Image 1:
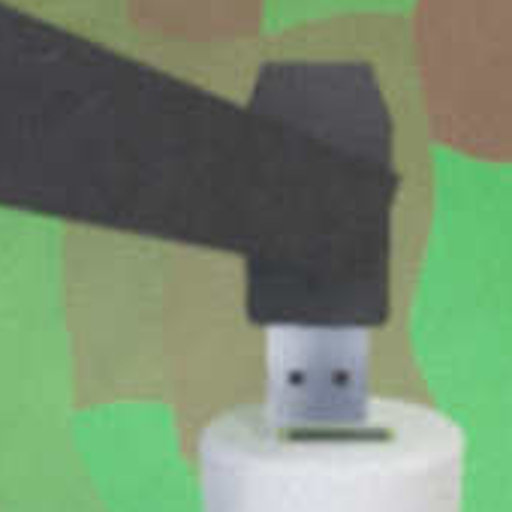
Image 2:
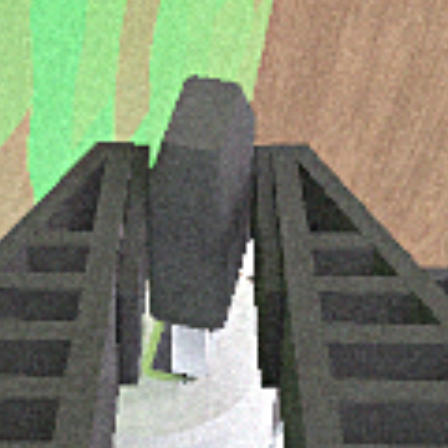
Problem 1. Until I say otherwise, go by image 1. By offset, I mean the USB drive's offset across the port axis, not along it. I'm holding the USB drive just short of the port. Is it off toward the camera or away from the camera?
It's off toward the camera.
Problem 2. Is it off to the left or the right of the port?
left
